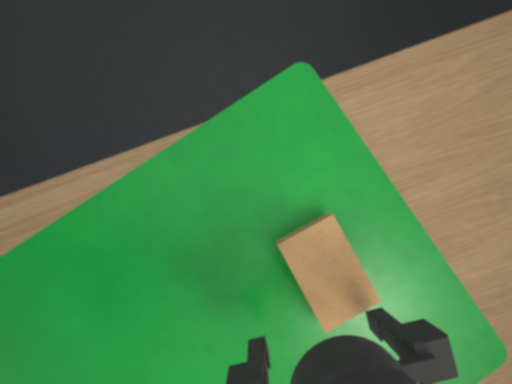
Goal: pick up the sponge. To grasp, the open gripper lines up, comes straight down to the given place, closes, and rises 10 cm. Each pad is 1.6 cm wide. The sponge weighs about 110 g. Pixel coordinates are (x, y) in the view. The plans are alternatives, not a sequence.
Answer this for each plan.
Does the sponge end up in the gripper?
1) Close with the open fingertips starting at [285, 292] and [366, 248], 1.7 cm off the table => Yes.
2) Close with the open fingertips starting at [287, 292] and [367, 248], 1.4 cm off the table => Yes.
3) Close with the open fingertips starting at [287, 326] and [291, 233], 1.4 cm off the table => No.
